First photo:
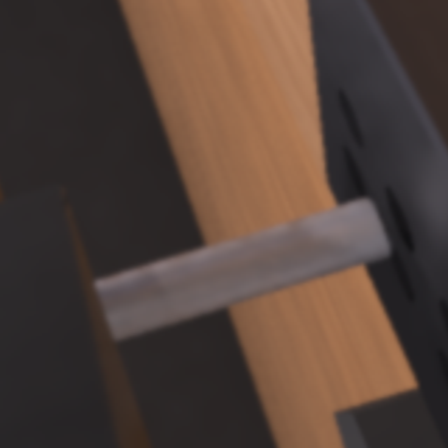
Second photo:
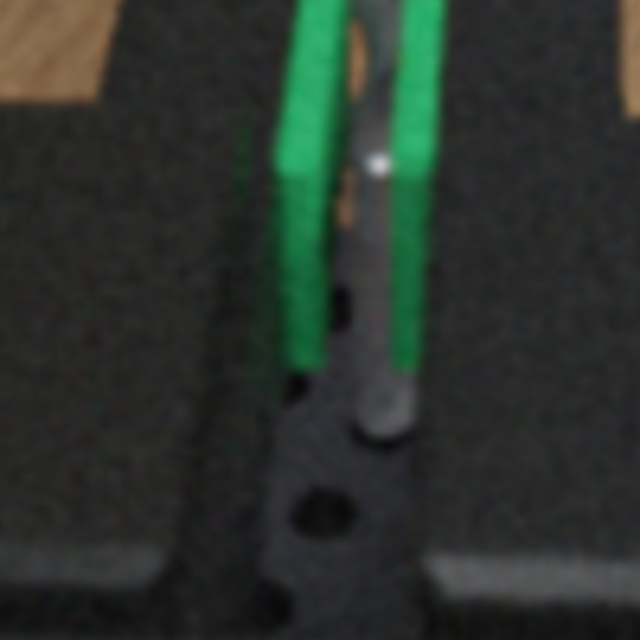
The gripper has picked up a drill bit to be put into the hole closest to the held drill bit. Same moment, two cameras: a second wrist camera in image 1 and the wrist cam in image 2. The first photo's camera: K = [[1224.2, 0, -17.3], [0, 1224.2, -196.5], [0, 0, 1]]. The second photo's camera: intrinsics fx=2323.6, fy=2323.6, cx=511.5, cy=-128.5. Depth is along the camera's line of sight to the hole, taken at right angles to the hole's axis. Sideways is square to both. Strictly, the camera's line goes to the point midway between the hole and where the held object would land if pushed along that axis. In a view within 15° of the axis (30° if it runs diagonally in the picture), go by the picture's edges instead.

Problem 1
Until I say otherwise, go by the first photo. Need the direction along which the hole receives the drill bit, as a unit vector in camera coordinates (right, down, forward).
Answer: [0.95, -0.30, -0.03]

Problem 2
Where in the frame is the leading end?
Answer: (382, 225)

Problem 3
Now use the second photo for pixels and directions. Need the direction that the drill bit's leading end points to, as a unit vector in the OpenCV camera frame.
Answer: [-0.02, 0.82, 0.58]

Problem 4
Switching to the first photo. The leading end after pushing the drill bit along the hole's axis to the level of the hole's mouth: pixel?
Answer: (400, 219)

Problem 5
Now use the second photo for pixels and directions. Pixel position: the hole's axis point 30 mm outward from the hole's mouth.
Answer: (378, 82)

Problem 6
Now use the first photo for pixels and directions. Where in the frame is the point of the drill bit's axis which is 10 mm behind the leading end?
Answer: (240, 269)

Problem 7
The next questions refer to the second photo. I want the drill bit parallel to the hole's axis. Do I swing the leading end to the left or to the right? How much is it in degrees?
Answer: 0 degrees

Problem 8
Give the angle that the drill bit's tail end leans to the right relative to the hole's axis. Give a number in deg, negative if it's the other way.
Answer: 0

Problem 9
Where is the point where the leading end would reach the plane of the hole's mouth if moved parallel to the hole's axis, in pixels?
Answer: (384, 429)

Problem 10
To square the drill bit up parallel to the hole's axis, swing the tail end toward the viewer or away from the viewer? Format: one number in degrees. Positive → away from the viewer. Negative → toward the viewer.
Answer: 0

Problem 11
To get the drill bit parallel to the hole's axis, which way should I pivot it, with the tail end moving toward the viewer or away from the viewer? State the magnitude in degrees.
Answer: 0 degrees

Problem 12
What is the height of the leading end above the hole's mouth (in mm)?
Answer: 1 mm

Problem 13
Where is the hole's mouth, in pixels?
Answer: (383, 426)

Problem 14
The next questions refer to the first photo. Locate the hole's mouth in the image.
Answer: (399, 218)

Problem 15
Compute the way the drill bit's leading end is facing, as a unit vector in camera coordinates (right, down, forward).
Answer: [0.95, -0.30, -0.02]

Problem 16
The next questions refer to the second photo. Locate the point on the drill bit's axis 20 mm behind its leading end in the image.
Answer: (380, 194)

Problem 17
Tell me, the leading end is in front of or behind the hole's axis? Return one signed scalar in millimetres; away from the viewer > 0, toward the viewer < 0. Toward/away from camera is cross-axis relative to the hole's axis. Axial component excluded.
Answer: 0

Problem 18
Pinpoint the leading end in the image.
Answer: (384, 416)

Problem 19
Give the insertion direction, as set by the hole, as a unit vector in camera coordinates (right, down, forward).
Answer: [-0.02, 0.82, 0.57]
